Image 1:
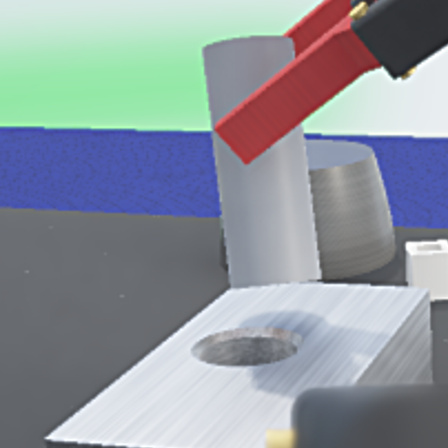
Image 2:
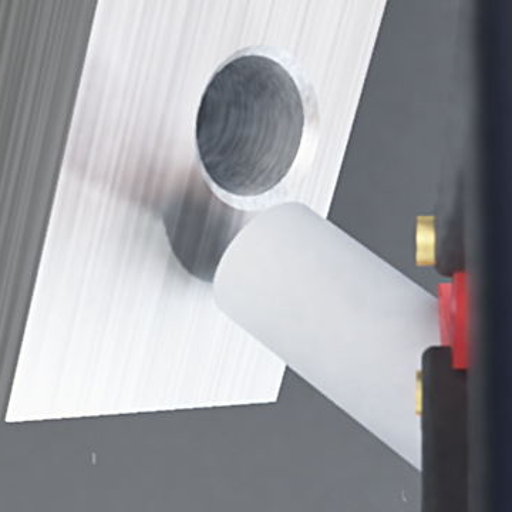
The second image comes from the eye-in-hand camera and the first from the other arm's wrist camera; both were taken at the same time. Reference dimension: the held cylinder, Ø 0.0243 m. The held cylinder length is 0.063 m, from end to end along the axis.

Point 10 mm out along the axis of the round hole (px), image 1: [244, 309]
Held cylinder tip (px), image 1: [276, 284]
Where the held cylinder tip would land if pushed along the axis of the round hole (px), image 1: [278, 318]
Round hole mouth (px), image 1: [247, 346]

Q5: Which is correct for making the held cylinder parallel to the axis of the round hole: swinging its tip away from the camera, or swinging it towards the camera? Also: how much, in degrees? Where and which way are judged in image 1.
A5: Away, 18°

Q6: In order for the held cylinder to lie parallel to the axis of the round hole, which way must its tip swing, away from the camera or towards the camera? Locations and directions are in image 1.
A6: Away

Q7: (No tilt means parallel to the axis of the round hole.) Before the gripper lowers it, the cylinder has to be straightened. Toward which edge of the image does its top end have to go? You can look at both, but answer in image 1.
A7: Right

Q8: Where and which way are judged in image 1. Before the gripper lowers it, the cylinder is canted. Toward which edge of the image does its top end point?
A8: Left
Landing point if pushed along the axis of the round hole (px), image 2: [230, 245]
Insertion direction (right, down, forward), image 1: [0.05, 0.92, 0.38]

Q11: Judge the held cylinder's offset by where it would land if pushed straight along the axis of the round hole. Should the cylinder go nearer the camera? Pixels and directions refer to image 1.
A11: Yes

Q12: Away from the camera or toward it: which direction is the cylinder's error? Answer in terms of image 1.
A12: Away from the camera.
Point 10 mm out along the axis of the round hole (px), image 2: [302, 142]
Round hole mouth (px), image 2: [261, 130]
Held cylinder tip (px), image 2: [267, 260]
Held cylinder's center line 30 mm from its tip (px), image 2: [394, 356]

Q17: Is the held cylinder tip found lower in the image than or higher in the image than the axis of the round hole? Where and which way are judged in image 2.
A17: Lower

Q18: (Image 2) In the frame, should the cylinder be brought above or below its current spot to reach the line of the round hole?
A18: Above
